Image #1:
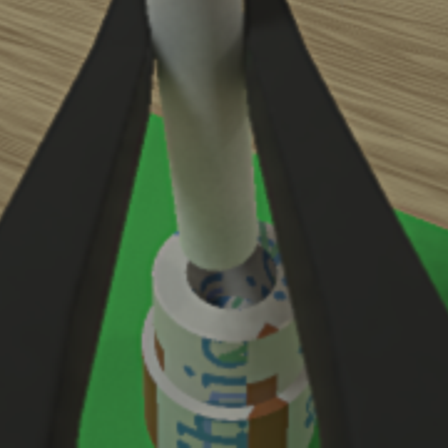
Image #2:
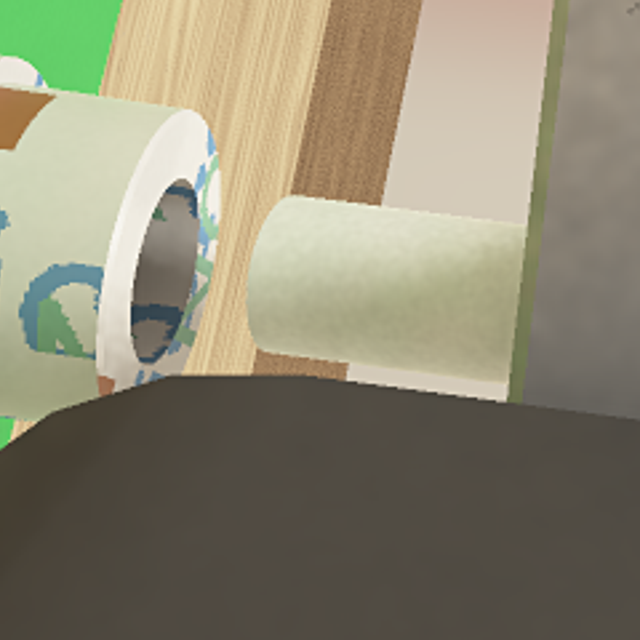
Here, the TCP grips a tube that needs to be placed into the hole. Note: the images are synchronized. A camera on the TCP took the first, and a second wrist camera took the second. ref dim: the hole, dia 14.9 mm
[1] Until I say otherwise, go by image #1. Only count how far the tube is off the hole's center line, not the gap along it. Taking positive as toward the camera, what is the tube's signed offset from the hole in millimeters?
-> +2.2 mm
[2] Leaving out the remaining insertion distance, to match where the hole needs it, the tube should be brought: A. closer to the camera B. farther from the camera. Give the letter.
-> B
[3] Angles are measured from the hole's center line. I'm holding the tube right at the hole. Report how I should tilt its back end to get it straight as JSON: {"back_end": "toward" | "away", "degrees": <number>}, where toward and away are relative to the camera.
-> {"back_end": "away", "degrees": 8.5}
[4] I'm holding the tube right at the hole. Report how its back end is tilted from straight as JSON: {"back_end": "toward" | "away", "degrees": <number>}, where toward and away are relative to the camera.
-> {"back_end": "toward", "degrees": 8.5}
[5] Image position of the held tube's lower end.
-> [218, 235]
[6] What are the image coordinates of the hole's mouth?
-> [231, 271]
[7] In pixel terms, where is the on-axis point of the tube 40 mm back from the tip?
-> [198, 40]
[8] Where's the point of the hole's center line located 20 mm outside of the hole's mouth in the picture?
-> [233, 173]
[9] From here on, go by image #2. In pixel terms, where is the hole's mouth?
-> [166, 271]
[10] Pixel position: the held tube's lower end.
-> [282, 273]
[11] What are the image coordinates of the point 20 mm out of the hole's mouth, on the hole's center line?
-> [419, 308]
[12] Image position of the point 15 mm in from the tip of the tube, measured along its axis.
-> [467, 298]
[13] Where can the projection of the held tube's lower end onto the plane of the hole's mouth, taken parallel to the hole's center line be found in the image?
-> [158, 255]
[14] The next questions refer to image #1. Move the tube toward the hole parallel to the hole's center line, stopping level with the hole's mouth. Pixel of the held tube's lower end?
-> [218, 282]
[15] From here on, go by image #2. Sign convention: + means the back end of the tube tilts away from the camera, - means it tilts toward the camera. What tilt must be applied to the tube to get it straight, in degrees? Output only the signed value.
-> +9.5
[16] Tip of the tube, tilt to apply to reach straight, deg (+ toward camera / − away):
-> 9.5°
